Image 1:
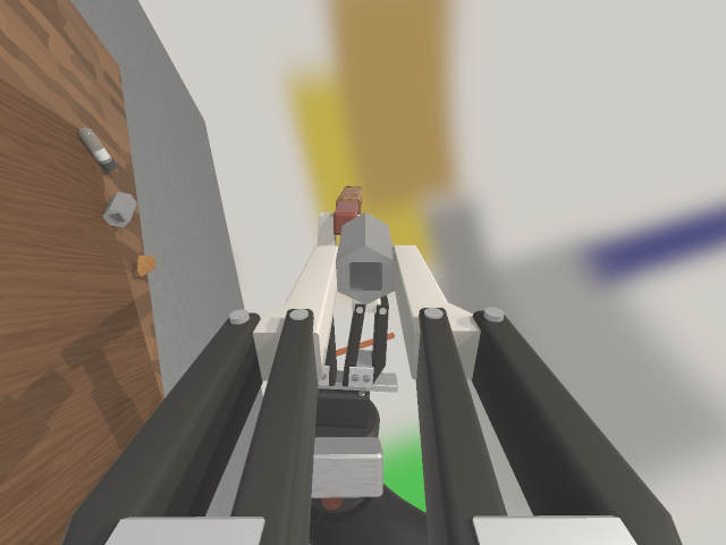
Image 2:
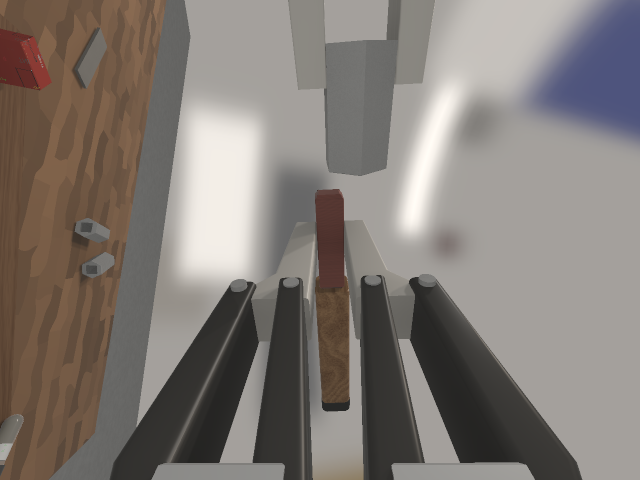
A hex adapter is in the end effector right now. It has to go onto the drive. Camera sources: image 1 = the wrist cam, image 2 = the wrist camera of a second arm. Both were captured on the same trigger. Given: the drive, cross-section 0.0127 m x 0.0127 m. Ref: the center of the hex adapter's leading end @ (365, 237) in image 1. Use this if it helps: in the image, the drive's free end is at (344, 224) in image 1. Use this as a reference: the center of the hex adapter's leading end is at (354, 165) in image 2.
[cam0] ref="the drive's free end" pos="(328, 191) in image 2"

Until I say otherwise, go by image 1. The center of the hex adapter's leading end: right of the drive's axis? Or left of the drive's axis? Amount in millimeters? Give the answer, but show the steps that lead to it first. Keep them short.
Leading end at (365, 237), drive at (344, 224)
Gap along the axis ≈ 11.9 mm
Pushed straight on, it lands at (365, 232)
Its miss has a component of 20.4 px right
Scale that way ≈ 1.81 px/mm
Offset = 20.4 / 1.81 = 11.3 mm
=> right, 11.3 mm

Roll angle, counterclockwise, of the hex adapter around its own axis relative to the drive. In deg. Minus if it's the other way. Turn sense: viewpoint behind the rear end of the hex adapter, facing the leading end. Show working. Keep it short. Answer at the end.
Across its leading end, its midline runs from (342, 237) to (387, 236)
Matched to the drive, that would run from (342, 236) to (387, 237)
So it's rolled about 2° counterclockwise
=> 2

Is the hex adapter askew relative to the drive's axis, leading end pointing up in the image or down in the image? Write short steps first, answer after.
Leading end at (365, 237)
30 mm back along its center line: (365, 263)
If it were straight, that would be at (366, 253)
The difference has a component of 9.6 px down in the image
At about 2.22 px/mm, that's 9.6 / 2.22 = 4.3 mm
Its rear end leans asin(4.3 / 30) = 8° that way, so its leading end points up in the image
=> up

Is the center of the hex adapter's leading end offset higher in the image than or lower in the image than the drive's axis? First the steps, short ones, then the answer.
Leading end at (365, 237), drive at (344, 224)
Gap along the axis ≈ 11.9 mm
Pushed straight on, it lands at (365, 232)
Its miss has a component of 7.7 px down in the image
Scale that way ≈ 1.79 px/mm
Offset = 7.7 / 1.79 = 4.3 mm
=> lower

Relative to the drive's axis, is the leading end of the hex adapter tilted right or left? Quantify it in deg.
0 degrees
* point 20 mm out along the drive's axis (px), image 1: (342, 232)
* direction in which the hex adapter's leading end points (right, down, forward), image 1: [0.00, -0.47, 0.88]
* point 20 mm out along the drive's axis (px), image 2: (327, 145)
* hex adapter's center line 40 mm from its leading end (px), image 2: (358, 50)
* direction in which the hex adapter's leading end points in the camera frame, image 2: [0.04, 0.84, 0.54]
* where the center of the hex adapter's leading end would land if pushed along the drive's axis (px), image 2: (354, 193)
